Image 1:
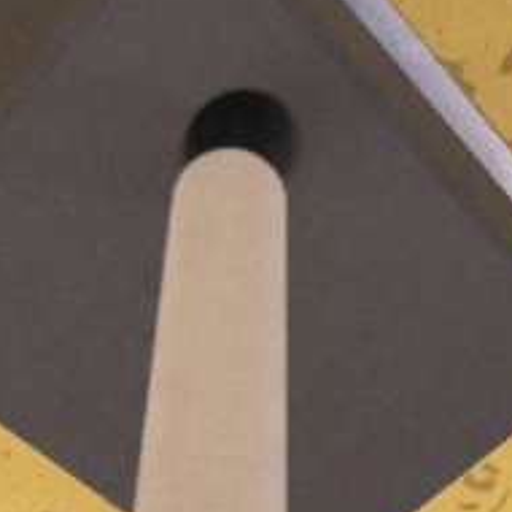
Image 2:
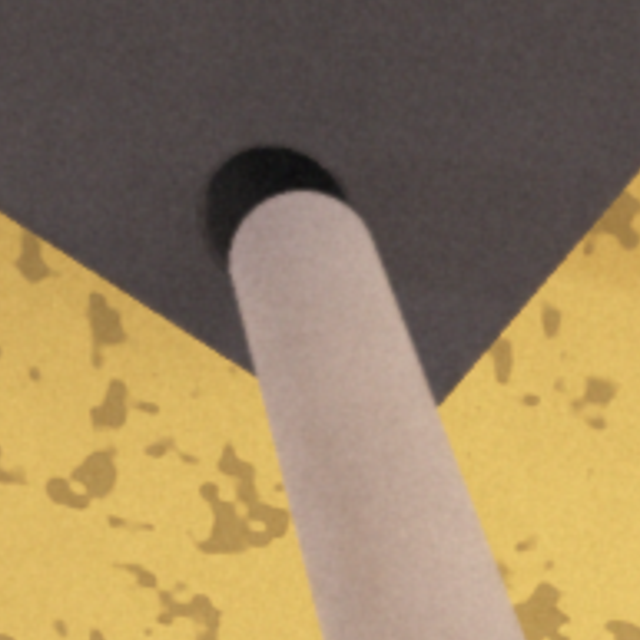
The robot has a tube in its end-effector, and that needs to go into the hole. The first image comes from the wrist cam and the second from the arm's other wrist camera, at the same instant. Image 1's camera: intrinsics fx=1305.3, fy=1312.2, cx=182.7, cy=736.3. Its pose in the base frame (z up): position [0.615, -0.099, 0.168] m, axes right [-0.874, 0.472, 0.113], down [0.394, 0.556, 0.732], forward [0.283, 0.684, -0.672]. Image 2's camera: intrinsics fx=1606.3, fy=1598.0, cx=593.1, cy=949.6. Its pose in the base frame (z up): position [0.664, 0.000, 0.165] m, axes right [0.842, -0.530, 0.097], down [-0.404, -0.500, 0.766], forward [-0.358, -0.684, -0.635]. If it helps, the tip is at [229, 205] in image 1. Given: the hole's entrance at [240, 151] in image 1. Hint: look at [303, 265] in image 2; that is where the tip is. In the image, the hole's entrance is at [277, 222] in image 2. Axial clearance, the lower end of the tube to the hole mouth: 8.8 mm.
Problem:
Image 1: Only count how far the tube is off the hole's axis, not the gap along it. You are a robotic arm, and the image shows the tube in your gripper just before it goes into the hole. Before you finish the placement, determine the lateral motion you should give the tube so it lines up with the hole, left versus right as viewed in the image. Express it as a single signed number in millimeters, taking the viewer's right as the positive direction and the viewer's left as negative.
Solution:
+2.5 mm
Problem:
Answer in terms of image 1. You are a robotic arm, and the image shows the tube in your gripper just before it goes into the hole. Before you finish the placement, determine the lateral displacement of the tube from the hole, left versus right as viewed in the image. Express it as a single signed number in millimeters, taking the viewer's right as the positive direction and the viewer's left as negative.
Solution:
-2.5 mm
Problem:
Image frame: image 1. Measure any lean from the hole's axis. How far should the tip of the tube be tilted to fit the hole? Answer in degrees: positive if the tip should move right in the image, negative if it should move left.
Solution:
-9.1°
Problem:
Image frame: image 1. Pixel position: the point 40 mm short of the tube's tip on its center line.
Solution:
[212, 476]
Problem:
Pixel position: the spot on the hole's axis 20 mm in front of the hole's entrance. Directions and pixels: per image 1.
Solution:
[274, 254]
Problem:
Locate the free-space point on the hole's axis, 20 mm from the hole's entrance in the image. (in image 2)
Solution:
[269, 365]
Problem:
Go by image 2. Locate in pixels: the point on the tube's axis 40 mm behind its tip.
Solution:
[409, 598]
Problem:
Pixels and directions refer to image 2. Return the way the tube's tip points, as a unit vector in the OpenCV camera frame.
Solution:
[-0.26, -0.73, 0.63]
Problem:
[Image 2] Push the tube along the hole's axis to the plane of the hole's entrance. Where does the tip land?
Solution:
[306, 206]
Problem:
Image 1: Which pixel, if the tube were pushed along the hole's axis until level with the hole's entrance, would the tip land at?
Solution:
[216, 162]
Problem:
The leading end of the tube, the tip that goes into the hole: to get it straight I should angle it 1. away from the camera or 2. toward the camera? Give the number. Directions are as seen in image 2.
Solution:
2
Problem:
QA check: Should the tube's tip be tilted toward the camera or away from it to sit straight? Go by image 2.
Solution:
The tip should be tilted 2.9° toward the camera.
